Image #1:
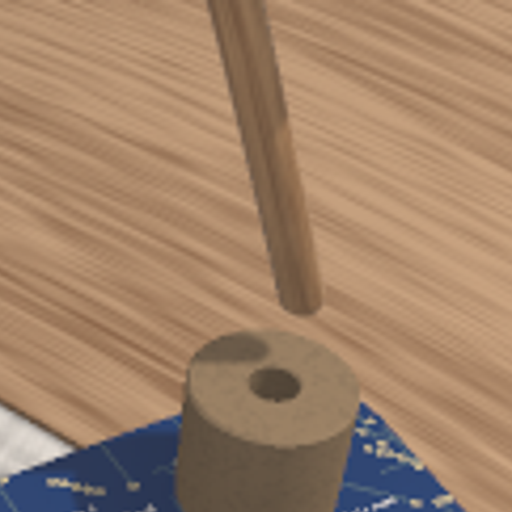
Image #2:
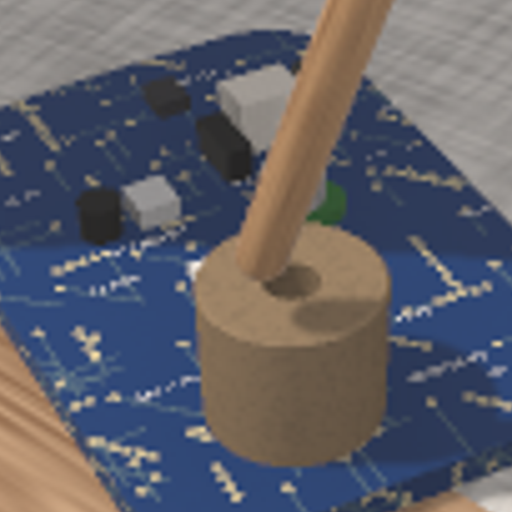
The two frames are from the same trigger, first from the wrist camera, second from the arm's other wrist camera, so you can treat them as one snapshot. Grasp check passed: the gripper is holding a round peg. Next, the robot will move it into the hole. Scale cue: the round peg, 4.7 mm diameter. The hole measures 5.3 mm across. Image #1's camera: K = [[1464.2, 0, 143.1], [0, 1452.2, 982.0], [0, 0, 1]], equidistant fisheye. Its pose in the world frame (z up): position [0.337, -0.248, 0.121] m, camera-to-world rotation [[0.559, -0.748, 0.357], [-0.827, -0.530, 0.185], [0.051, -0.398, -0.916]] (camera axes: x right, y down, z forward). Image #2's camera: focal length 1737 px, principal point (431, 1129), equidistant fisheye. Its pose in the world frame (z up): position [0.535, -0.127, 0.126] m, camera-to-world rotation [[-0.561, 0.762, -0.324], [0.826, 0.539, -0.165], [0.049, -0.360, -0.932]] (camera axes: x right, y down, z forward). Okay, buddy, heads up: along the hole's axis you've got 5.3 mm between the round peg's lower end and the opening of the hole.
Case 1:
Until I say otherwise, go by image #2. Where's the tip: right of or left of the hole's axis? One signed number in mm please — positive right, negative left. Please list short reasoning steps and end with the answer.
Tip at (255, 273), hole at (292, 279)
Gap along the axis ≈ 5.3 mm
Pushed straight in, it lands at (256, 318)
Its miss has a component of 36.5 px left
Scale that way ≈ 11.3 px/mm
Offset = 36.5 / 11.3 = 3.2 mm
=> -3.2
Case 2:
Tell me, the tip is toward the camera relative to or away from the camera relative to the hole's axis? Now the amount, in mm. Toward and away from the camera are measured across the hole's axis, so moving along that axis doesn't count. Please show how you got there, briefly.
Image #2: tip at (255, 273), hole at (292, 279)
Image #1: tip at (305, 311), hole at (274, 382)
Let g be the gap along the axis, d the offset away from image #2's camera, and s the offset to the right in image #2
s ≈ -3.2 mm
In image #2 it looks 0.6 mm out along the axis: 0.76 g + 0.65 d + 0.01 s = 0.6
In image #1 it looks 7.8 mm out along the axis: 0.74 g - 0.65 d - 0.16 s = 7.8
Solving: g = 5.3 mm, d = -5.2 mm
=> 5.2 mm toward
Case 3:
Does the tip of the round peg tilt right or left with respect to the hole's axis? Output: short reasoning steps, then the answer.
Tip at (255, 273)
20 mm back along its center line: (321, 97)
If it were straight, that would be at (248, 87)
The difference has a component of 72.6 px right
At about 12.98 px/mm, that's 72.6 / 12.98 = 5.6 mm
Its back end leans asin(5.6 / 20) = 16° that way, so its tip points left
=> left
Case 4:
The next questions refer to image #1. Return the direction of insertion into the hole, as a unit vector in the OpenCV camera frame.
[-0.05, 0.40, 0.92]
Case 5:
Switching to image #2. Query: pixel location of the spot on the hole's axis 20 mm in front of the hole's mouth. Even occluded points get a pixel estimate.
(290, 103)
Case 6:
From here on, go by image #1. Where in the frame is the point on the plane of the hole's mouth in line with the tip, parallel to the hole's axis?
(298, 349)
